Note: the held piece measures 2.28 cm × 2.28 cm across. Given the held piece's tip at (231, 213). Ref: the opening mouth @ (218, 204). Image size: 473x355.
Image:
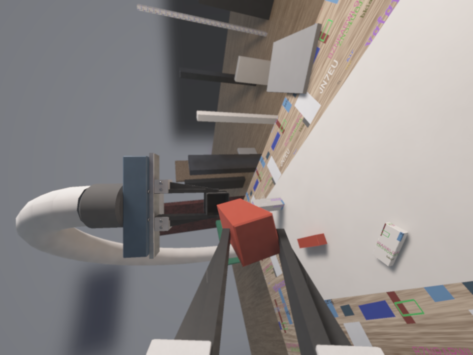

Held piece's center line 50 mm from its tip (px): (245, 227)
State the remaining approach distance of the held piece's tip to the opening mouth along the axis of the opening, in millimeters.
Unclear when looking along the axis: roughly 47 to 71 mm. A side view would help.
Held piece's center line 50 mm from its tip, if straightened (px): (246, 226)
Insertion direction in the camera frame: [-0.23, 0.02, 0.97]
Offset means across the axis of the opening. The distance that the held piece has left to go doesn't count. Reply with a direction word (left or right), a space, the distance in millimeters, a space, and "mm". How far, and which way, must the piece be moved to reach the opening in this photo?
left 5 mm
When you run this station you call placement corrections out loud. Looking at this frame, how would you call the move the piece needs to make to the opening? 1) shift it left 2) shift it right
1
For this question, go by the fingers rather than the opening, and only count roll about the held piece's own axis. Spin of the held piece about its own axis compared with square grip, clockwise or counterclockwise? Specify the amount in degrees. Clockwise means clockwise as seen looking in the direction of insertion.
Counterclockwise, 14°
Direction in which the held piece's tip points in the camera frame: [-0.22, 0.01, 0.98]
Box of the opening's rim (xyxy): [207, 193, 228, 215]
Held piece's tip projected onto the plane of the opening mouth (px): (222, 205)
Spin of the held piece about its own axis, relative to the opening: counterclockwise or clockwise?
Counterclockwise
